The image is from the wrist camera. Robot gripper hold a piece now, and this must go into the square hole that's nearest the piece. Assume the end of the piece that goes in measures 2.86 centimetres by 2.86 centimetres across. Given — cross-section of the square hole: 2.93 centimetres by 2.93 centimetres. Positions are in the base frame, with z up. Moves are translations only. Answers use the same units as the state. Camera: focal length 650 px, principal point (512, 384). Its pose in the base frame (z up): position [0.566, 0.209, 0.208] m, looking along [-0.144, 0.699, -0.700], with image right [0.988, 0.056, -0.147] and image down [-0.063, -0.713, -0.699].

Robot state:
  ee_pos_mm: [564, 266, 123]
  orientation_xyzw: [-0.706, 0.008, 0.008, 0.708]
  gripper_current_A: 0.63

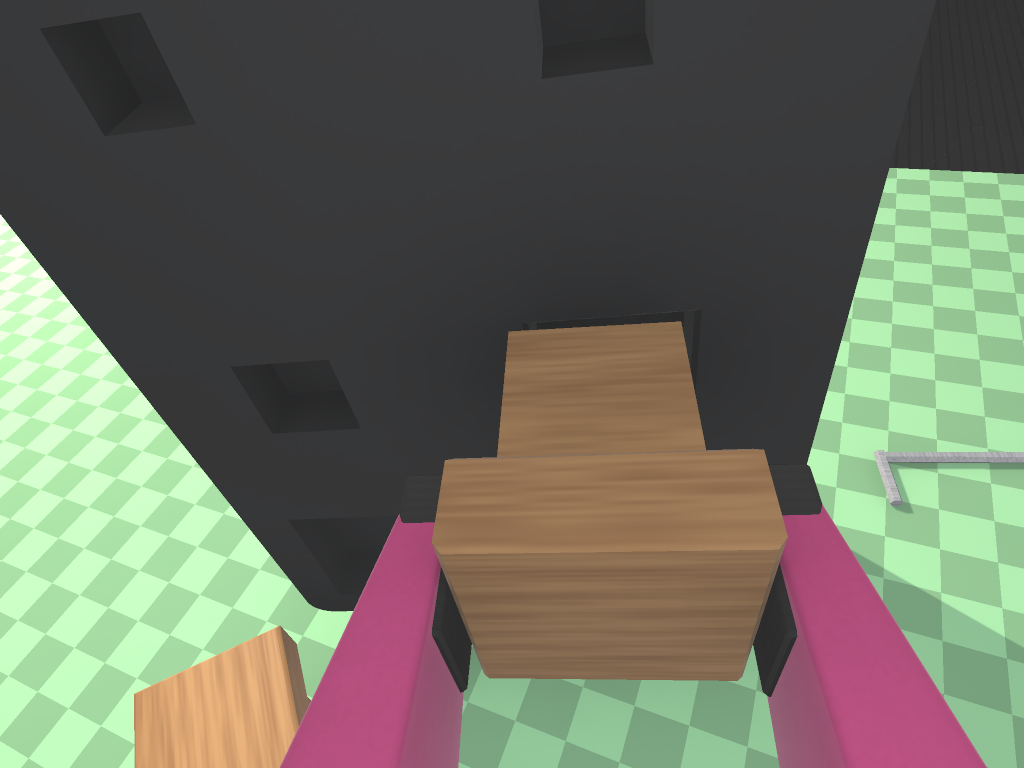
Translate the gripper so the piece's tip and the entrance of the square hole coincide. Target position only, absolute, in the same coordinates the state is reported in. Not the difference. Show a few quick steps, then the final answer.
Now at [564, 266, 123]
Move by [3, 6, -4]
x: 564 + 3 = 567
y: 266 + 6 = 272
z: 123 - 4 = 119
So: [567, 272, 119]
